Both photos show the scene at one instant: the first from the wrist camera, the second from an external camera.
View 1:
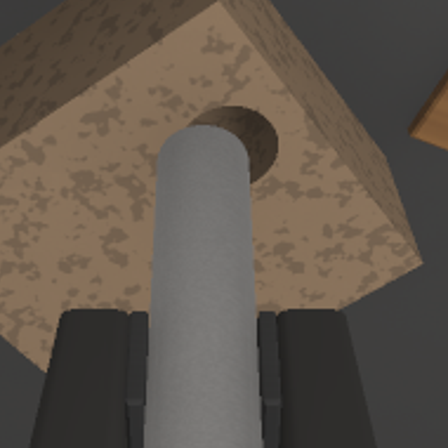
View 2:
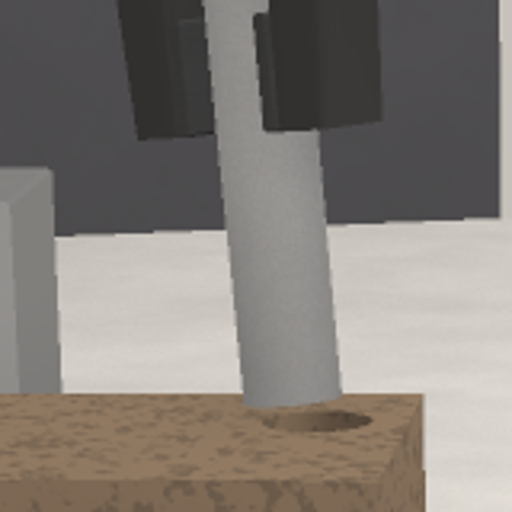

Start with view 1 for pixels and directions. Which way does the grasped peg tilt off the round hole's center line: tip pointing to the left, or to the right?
Right
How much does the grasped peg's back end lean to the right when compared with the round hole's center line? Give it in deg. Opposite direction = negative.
-5.2
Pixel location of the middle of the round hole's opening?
x=228, y=149
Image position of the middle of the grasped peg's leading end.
x=202, y=163
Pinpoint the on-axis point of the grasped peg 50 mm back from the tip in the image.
x=202, y=391
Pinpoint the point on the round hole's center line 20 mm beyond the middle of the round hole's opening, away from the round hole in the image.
x=242, y=225
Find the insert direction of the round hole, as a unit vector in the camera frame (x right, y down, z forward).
[-0.09, -0.67, 0.74]
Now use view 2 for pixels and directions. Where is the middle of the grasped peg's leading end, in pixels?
x=292, y=399
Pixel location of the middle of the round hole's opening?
x=317, y=421
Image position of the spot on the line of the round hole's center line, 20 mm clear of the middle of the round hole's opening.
x=314, y=286
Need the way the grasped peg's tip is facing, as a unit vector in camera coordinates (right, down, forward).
[0.10, 0.97, 0.22]
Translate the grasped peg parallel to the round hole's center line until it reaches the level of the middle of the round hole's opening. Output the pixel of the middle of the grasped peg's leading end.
x=293, y=418
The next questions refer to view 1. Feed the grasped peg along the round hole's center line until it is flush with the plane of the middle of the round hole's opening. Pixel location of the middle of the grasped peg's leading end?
x=201, y=152
